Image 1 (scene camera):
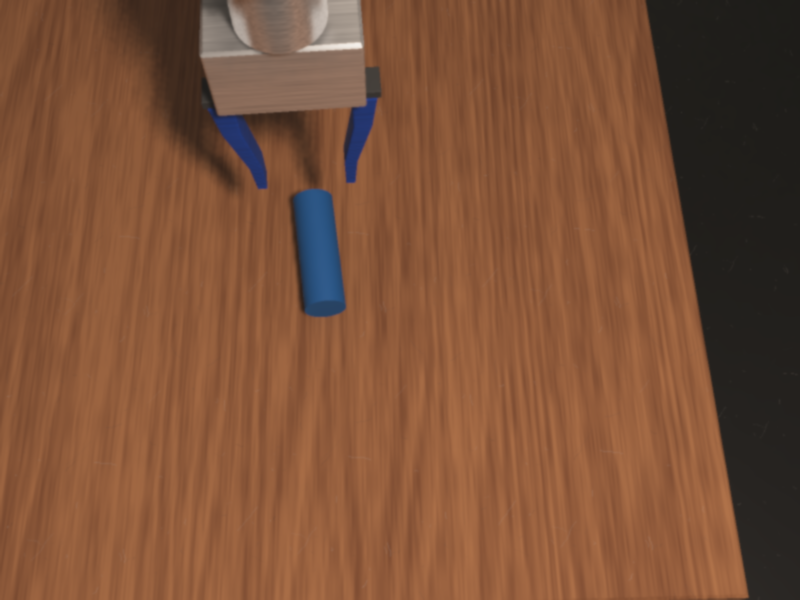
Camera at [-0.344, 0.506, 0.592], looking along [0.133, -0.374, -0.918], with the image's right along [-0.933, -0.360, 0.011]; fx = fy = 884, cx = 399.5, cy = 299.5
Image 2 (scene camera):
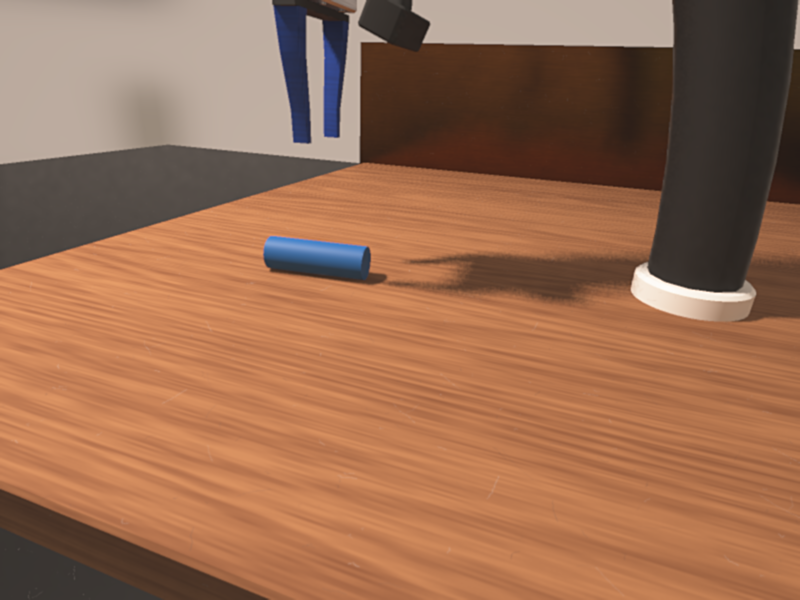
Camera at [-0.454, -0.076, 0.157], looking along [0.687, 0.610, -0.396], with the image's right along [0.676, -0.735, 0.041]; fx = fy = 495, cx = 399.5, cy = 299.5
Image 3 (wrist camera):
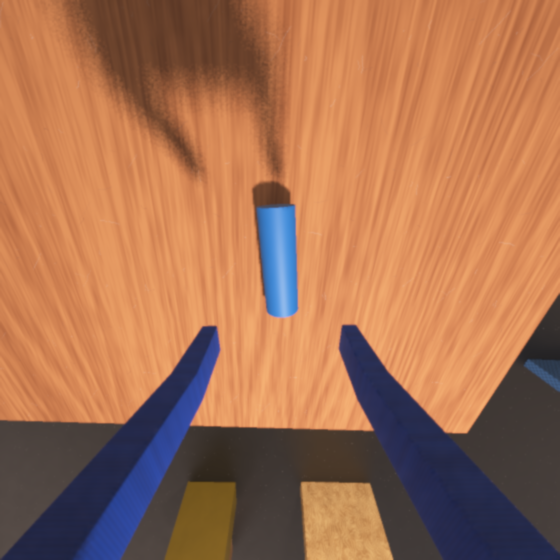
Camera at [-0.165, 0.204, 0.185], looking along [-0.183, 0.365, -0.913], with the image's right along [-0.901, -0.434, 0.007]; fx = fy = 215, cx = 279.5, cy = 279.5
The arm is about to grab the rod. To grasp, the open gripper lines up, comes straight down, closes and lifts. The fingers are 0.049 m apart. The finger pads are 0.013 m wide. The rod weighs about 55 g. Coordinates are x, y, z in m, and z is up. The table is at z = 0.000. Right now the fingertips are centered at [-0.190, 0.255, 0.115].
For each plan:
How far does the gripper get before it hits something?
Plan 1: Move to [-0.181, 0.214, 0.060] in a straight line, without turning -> All the way
